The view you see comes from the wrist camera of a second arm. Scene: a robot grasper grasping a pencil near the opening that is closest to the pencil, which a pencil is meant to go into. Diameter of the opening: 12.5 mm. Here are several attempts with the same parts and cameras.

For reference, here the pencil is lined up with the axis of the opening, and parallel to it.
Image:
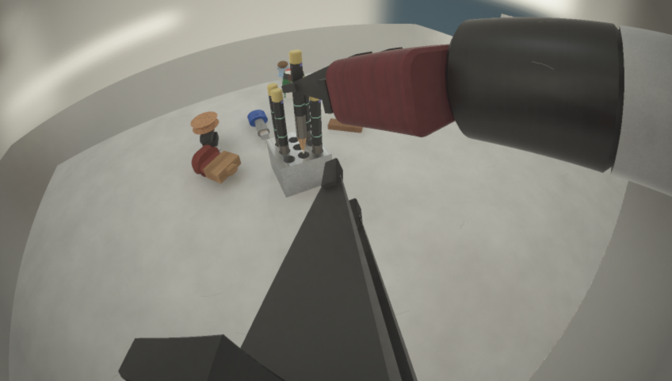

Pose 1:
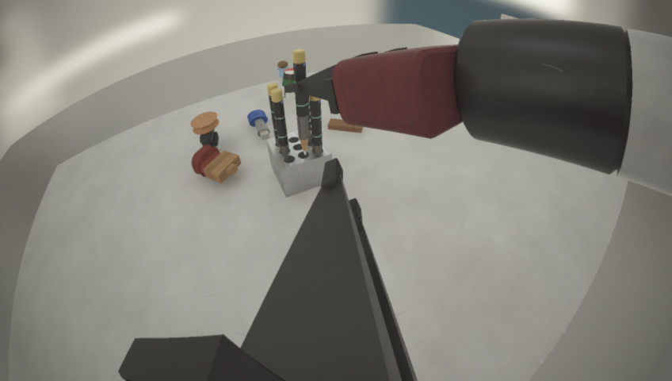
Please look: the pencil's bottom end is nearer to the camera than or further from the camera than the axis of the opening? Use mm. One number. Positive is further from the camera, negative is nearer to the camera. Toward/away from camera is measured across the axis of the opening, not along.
-3
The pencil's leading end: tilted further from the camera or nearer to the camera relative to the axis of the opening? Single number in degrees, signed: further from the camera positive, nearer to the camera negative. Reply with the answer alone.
-1
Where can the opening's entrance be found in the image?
(303, 154)
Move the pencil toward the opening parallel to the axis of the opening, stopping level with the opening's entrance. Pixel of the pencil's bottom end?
(305, 156)
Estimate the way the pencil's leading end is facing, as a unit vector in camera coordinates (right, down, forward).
[-0.03, 0.72, 0.69]
